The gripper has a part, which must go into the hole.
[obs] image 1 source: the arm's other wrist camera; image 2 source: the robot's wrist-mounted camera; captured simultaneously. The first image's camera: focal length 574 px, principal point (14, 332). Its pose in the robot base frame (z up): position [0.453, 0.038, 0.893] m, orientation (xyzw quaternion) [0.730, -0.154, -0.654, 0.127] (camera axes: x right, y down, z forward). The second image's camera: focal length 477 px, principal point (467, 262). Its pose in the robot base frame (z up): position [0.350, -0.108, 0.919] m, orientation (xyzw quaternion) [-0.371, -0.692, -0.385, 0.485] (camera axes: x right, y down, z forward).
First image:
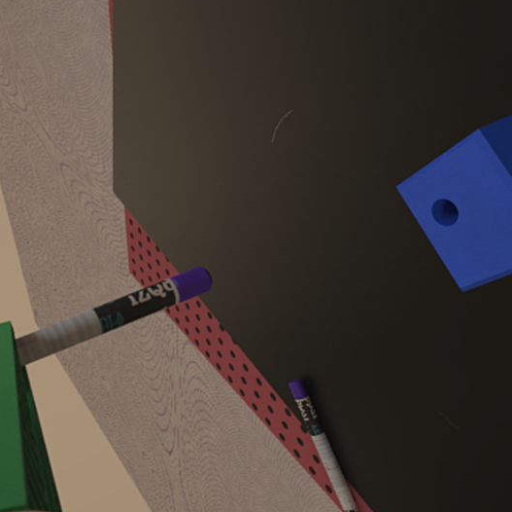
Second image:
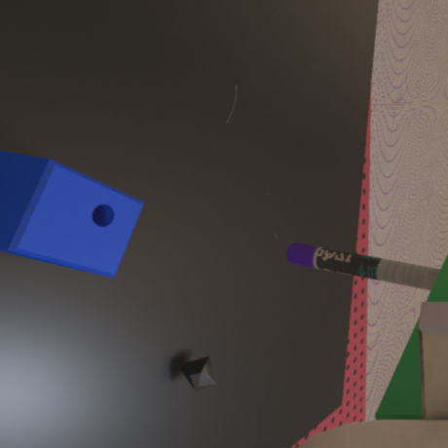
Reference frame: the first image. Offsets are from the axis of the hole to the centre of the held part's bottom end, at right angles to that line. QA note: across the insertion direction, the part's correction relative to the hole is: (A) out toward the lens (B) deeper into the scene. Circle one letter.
A
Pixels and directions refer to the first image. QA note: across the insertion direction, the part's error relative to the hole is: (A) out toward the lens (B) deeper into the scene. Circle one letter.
B
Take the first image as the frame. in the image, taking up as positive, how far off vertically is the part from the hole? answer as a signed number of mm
+10.1 mm
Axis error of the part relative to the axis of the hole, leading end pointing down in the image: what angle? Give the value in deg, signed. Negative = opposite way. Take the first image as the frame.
1
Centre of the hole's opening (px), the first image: (444, 212)
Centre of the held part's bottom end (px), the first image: (206, 277)
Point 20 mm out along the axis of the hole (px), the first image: (387, 237)
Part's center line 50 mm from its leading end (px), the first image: (45, 342)
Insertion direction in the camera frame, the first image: [0.91, -0.39, 0.11]
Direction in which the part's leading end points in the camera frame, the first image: [0.93, -0.37, 0.10]
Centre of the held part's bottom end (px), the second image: (291, 252)
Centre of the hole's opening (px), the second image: (103, 215)
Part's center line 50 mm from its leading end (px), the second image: (424, 277)
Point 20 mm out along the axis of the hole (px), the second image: (146, 223)
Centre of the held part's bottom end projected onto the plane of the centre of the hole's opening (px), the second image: (129, 221)
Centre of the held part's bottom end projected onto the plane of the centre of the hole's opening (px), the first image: (421, 185)
